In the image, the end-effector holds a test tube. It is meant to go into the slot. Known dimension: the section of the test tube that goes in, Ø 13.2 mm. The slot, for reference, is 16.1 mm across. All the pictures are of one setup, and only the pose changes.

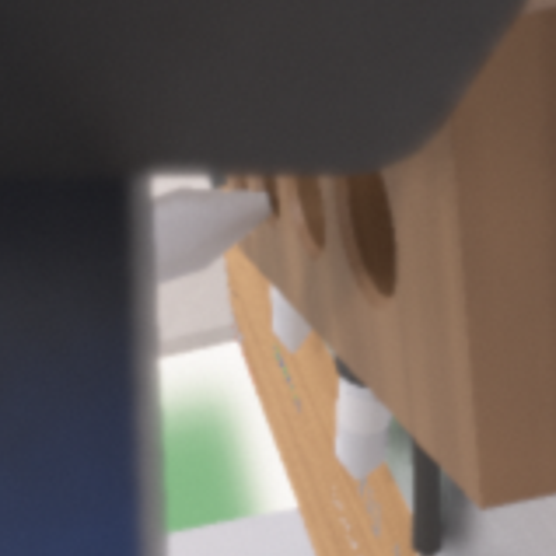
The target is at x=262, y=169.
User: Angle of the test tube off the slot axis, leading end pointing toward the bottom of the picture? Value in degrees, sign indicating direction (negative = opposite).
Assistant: -5
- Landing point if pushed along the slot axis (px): x=272, y=202
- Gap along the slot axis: 0.5 mm

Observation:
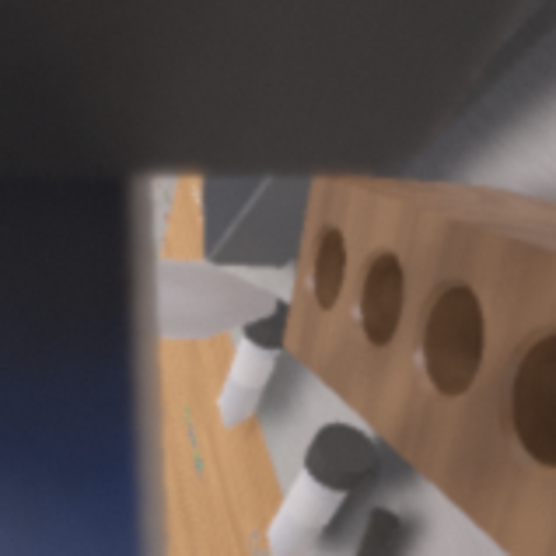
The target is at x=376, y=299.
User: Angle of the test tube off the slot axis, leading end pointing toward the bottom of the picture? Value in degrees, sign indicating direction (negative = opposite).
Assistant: 0
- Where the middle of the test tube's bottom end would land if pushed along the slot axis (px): x=375, y=309
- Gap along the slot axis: 18.2 mm

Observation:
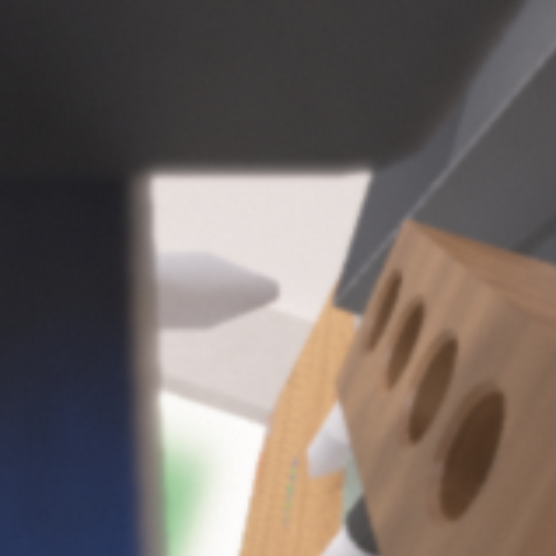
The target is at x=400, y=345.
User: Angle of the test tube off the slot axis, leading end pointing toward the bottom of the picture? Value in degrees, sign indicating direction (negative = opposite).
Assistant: -18
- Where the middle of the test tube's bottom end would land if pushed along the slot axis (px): x=411, y=334
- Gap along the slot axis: 22.7 mm

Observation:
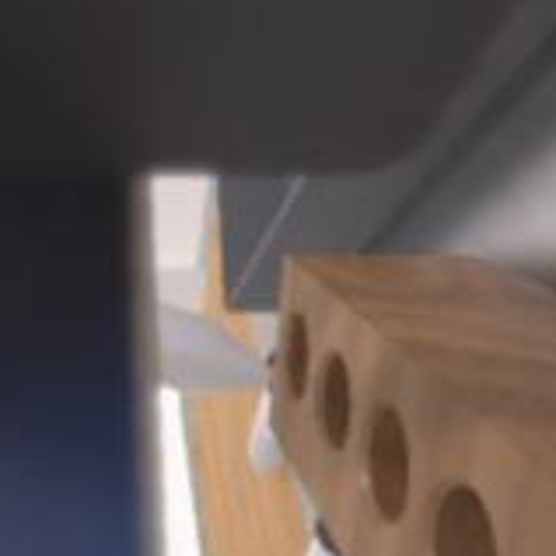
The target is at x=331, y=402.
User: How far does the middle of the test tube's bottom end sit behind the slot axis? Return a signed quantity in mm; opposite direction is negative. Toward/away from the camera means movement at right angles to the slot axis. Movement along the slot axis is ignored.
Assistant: -4.2
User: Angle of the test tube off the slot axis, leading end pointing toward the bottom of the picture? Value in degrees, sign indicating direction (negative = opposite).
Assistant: 18
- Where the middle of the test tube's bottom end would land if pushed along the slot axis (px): x=340, y=379
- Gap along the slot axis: 11.3 mm

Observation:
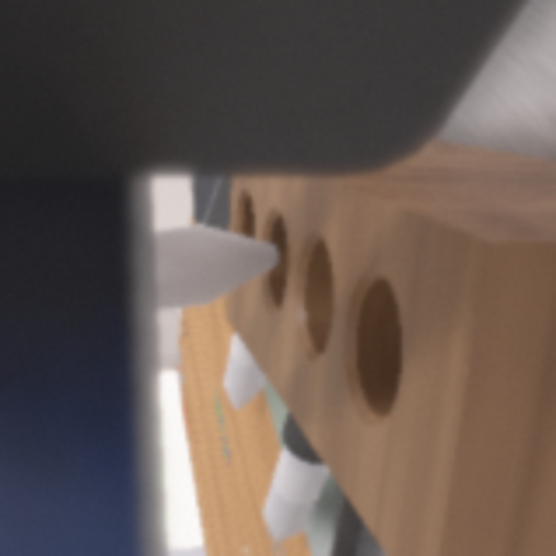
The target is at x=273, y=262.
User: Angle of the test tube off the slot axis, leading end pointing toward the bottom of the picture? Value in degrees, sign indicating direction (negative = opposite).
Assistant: -6
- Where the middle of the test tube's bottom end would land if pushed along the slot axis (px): x=277, y=254
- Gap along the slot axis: 0.3 mm

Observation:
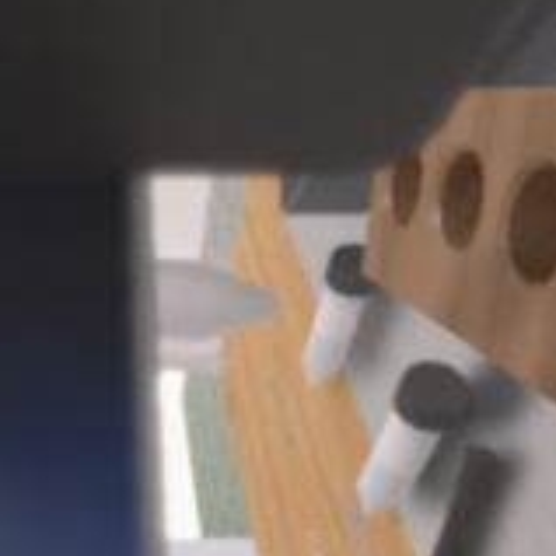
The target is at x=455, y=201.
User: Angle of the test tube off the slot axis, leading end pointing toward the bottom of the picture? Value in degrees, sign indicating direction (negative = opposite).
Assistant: 3
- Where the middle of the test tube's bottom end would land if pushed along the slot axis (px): x=452, y=305
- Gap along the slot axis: 28.4 mm

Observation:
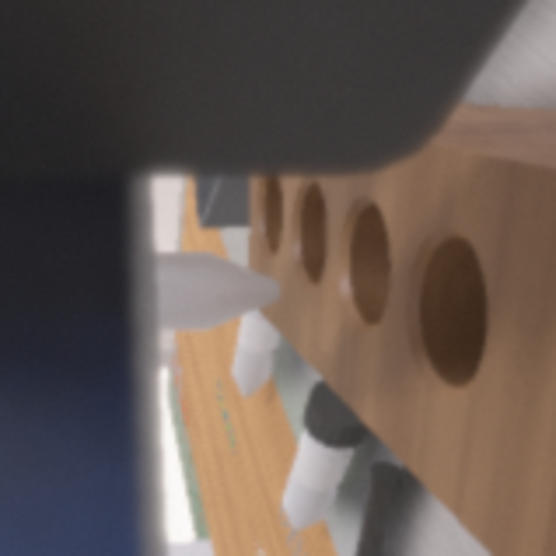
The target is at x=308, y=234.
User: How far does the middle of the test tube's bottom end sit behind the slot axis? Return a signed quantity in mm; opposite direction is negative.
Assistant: 4.6
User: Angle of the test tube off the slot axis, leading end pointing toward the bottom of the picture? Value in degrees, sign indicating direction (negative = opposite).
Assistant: 3
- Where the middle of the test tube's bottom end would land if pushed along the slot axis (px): x=300, y=289
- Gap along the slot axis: 3.9 mm

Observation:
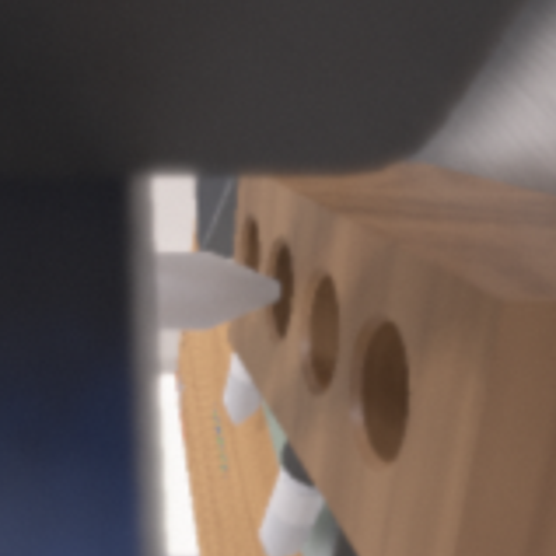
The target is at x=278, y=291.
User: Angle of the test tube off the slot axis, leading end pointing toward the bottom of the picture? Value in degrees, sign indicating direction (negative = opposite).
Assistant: 0
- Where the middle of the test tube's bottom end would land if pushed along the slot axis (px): x=278, y=291
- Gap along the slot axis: 0.2 mm
